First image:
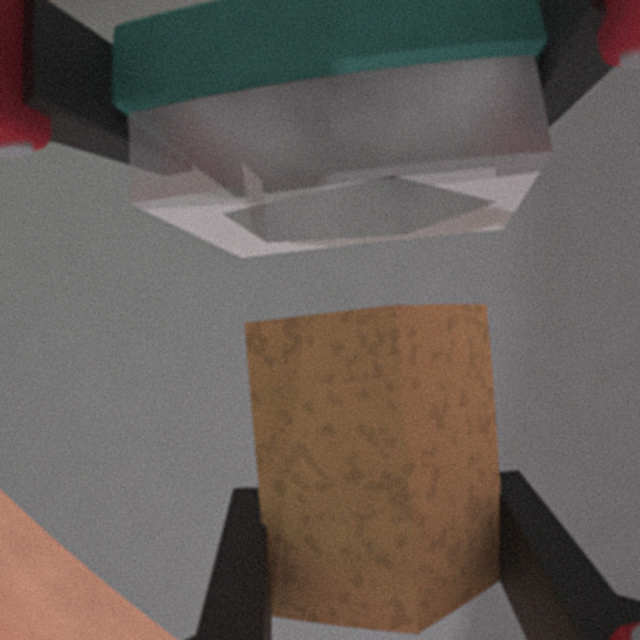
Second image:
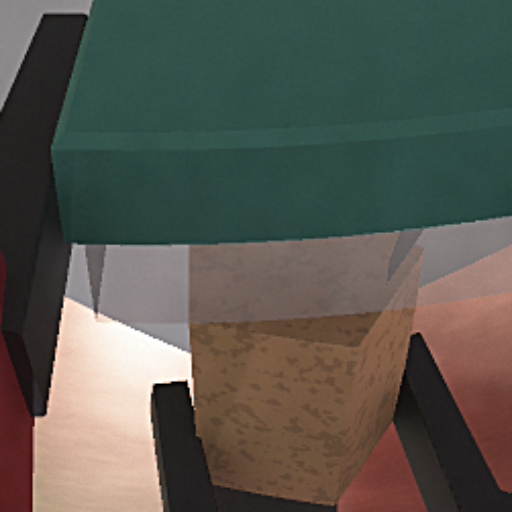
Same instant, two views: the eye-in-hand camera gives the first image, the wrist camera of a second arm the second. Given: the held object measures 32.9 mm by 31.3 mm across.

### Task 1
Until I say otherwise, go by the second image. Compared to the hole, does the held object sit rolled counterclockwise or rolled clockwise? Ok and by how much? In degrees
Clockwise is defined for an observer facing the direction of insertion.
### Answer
0°

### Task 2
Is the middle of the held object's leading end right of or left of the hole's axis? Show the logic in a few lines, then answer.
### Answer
Leading end at (296, 261), hole at (306, 187)
Gap along the axis ≈ 13.8 mm
Pushed straight in, it lands at (299, 181)
Its miss has a component of 7.2 px left
Scale that way ≈ 8.22 px/mm
Offset = 7.2 / 8.22 = 0.9 mm
Final answer: left
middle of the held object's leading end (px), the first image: (362, 316)
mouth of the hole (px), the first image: (356, 216)
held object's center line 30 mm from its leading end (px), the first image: (379, 527)
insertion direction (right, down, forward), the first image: [-0.08, -0.99, 0.06]
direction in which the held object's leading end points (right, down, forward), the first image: [-0.08, -0.99, 0.06]
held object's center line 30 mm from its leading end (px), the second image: (289, 395)
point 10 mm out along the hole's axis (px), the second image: (303, 246)
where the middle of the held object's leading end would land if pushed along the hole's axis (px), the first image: (352, 218)
